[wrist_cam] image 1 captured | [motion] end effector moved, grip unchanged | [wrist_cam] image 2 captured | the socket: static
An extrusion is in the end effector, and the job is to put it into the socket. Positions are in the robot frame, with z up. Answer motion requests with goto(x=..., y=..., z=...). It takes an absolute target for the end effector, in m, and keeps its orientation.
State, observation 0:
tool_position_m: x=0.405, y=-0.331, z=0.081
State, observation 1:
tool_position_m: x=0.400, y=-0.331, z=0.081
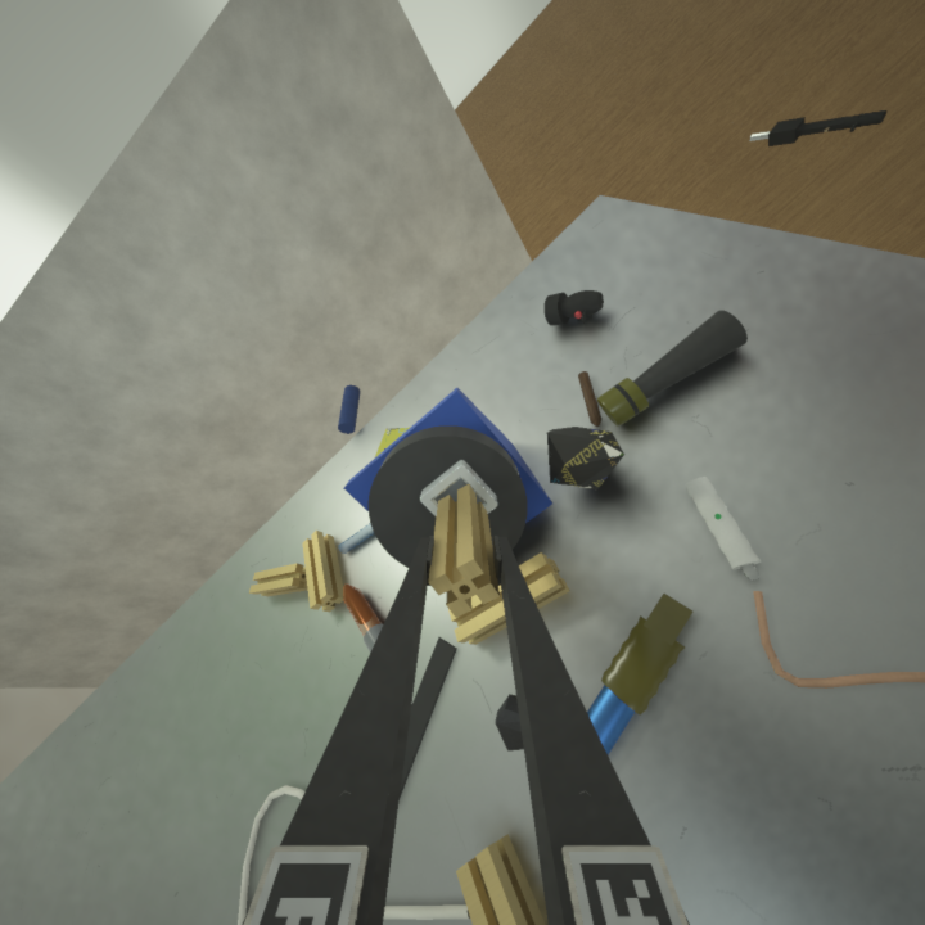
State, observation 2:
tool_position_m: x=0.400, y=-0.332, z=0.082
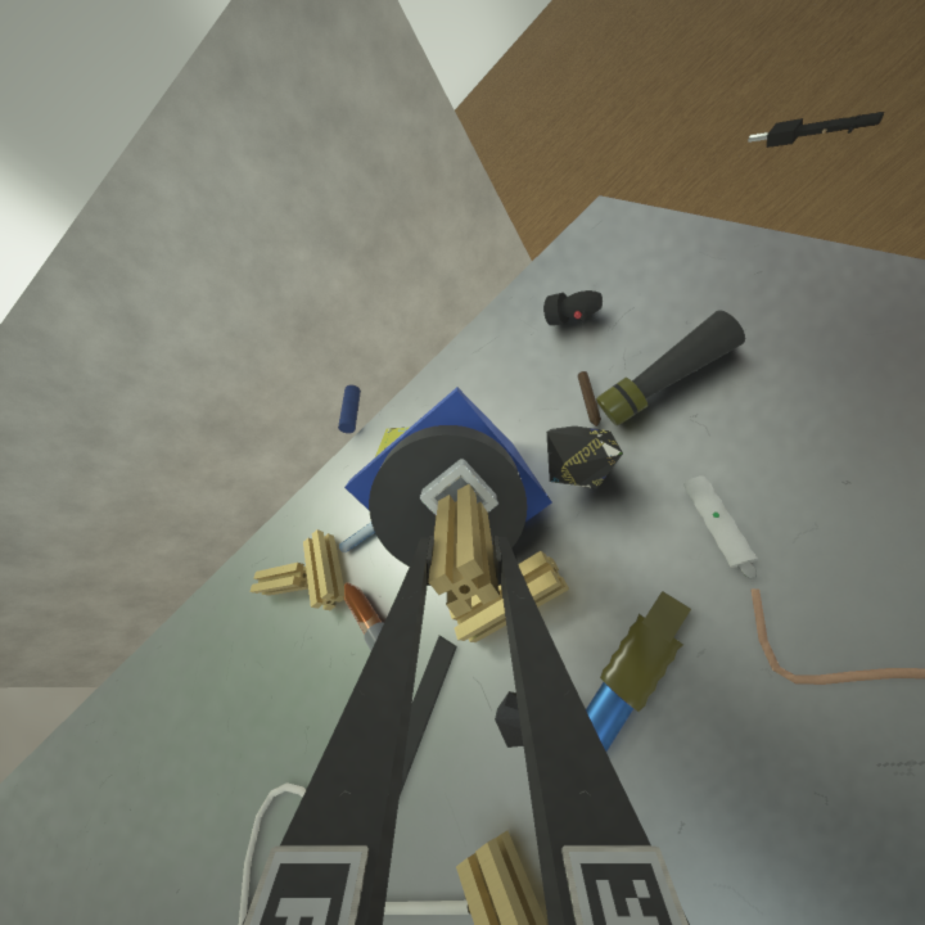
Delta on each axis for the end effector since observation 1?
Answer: x=0.000, y=-0.001, z=0.001
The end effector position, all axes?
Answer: x=0.400, y=-0.332, z=0.082
